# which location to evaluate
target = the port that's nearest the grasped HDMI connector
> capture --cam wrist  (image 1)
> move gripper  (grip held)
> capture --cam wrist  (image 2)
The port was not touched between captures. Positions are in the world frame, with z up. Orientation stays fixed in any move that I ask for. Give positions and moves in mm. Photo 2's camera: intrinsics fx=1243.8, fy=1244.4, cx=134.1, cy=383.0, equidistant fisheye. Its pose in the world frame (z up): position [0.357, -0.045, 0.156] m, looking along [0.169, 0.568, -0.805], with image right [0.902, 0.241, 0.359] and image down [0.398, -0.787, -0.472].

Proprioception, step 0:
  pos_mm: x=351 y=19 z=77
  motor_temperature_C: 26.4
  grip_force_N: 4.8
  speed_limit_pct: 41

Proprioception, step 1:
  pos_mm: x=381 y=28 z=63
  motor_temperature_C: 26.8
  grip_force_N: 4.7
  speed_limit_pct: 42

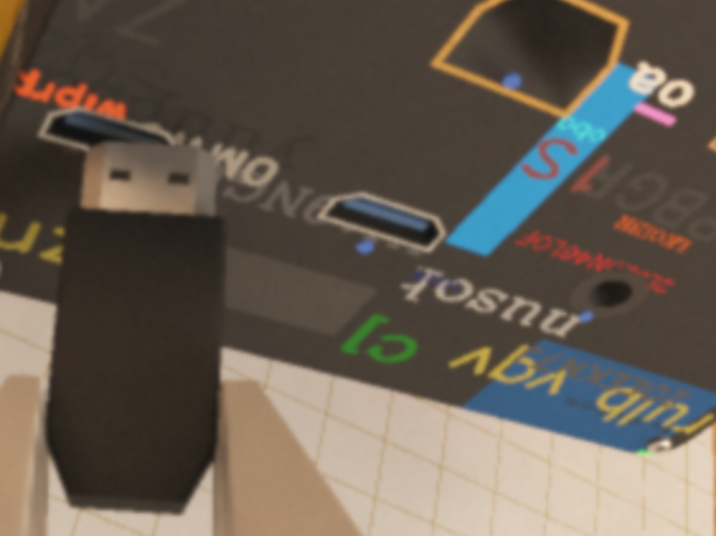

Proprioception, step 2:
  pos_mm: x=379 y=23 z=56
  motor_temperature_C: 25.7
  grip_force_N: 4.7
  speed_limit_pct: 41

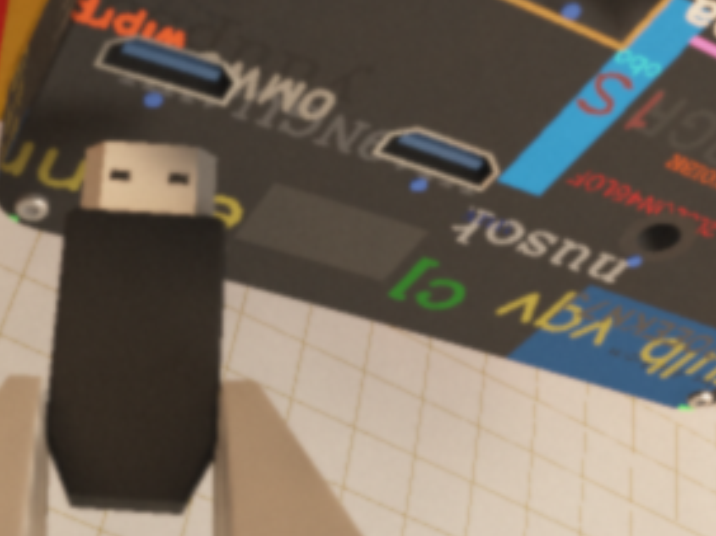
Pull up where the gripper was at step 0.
x=351 y=19 z=77
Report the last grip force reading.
4.7 N
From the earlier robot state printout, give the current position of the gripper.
x=379 y=23 z=56
